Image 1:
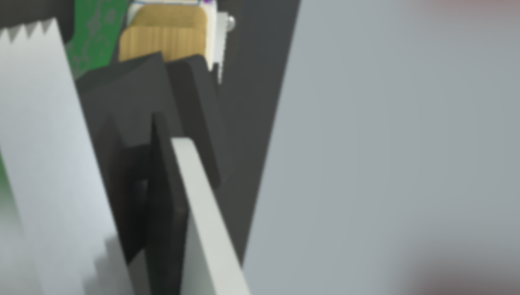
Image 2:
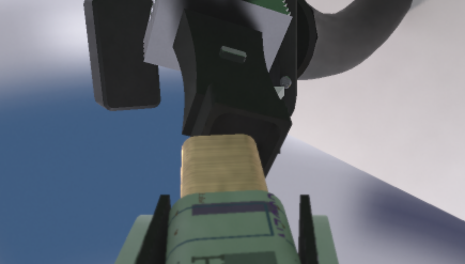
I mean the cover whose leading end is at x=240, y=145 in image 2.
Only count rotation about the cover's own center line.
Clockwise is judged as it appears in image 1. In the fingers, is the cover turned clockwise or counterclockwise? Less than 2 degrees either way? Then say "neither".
Counterclockwise

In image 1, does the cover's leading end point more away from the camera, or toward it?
Away

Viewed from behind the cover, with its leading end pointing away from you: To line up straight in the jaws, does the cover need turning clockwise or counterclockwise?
Clockwise
